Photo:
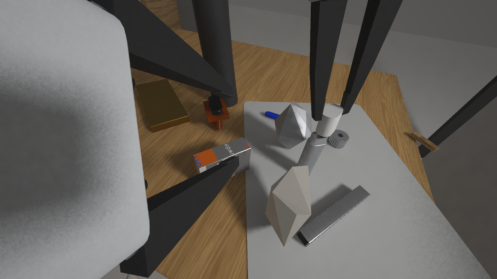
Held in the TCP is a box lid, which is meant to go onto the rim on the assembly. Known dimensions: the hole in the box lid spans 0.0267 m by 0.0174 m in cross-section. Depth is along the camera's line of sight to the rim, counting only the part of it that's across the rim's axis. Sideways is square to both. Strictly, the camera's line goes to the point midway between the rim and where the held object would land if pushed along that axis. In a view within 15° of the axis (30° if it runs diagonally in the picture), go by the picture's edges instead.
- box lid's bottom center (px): (325, 129)
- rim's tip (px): (319, 134)
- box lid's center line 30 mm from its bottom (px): (331, 112)
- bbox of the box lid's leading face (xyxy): [315, 122, 335, 137]
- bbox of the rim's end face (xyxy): [311, 130, 328, 139]
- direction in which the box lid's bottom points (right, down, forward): [0.04, 0.68, 0.73]
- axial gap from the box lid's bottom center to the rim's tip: 11.0 mm
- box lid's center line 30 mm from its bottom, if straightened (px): (333, 112)
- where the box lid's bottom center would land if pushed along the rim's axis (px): (322, 135)

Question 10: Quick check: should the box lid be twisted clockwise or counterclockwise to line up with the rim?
clockwise

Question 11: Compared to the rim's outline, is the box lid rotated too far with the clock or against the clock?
against

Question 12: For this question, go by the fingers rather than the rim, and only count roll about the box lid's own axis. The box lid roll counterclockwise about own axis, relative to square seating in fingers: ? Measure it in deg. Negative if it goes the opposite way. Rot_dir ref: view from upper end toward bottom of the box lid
31

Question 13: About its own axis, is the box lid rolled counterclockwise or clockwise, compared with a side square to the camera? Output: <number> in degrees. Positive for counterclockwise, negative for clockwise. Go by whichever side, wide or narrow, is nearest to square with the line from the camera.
-15
